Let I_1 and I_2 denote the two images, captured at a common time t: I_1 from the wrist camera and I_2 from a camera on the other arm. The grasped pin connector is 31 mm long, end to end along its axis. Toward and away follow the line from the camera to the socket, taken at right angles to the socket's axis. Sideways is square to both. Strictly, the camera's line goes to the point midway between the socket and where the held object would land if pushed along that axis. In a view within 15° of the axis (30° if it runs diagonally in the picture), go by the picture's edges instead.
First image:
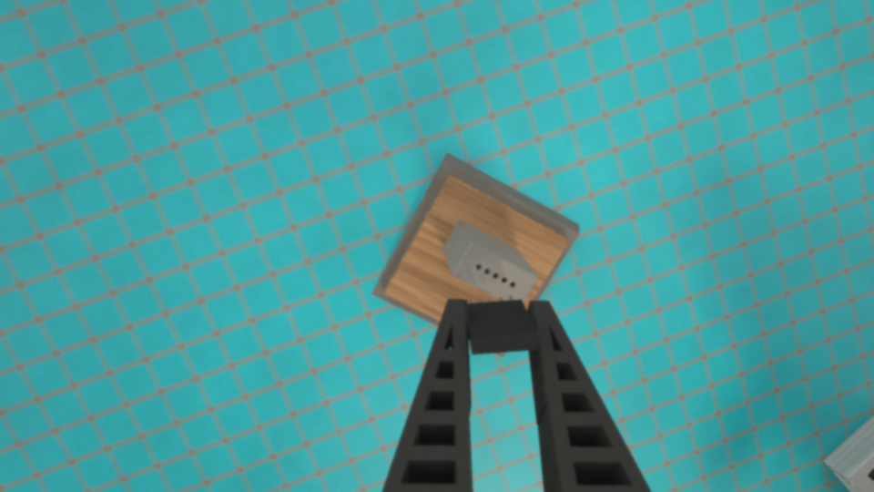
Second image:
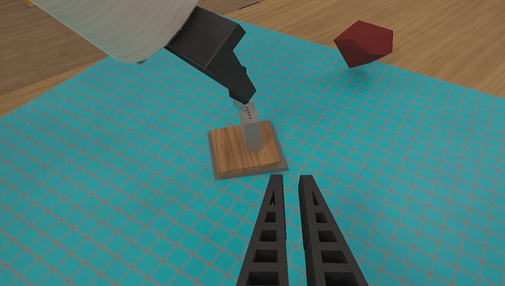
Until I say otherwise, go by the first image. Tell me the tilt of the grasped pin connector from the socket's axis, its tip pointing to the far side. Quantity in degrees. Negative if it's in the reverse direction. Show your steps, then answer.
If it were straight, the grasped pin connector would be seen about 23° from end-on
It's seen about 19° from end-on
Its back end leans 23 - 19 = 4° to the near side, so its tip points to the far side
Answer: 4

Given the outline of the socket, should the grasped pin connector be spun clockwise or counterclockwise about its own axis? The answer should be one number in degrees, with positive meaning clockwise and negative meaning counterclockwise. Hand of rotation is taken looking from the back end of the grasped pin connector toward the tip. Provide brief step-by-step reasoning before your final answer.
Across its tip, its midline runs from (468, 300) to (512, 297)
Matched to the socket, that would run from (471, 288) to (509, 309)
So it's rolled about 33° counterclockwise
Answer: 33

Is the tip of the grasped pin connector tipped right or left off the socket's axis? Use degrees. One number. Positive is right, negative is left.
2

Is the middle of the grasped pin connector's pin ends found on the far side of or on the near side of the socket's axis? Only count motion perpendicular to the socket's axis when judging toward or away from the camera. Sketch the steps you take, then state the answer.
The first image: tip at (490, 299), socket at (495, 276)
The second image: tip at (240, 109), socket at (248, 112)
Let g be the gap along the axis, d the offset away from the first image's camera, and s the offset to the right in the first image
s ≈ -3.9 mm
In the first image it looks 4.3 mm out along the axis: 0.37 g + 0.93 d + 0.03 s = 4.3
In the second image it looks 2.2 mm out along the axis: 0.77 g - 0.57 d - 0.28 s = 2.2
Solving: g = 3.8 mm, d = 3.2 mm
Answer: far side

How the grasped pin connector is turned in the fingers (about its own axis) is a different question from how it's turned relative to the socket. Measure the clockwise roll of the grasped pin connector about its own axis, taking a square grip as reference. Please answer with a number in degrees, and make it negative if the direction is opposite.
-5

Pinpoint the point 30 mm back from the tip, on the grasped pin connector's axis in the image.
(504, 343)

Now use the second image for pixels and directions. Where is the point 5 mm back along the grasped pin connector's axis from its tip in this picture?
(239, 102)

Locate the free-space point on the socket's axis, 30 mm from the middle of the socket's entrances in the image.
(244, 71)

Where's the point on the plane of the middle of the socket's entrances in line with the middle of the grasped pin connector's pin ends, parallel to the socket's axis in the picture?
(240, 114)

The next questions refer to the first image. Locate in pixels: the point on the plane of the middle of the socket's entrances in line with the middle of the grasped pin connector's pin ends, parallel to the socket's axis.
(487, 293)

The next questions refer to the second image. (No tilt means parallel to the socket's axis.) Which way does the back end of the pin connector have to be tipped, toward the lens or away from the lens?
Toward the lens

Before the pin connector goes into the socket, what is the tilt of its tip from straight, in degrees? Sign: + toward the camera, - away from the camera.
+5°
